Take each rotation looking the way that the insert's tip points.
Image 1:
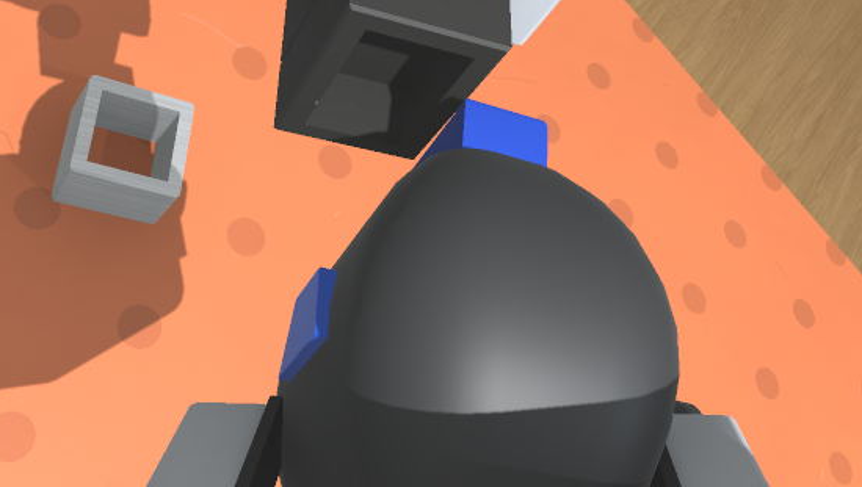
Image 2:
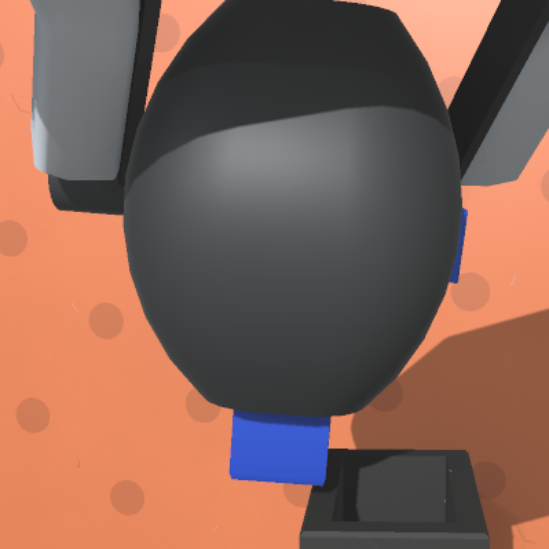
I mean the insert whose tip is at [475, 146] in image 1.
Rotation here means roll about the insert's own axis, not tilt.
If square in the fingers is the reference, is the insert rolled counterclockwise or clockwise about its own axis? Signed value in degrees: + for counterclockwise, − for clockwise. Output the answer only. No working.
-22.6
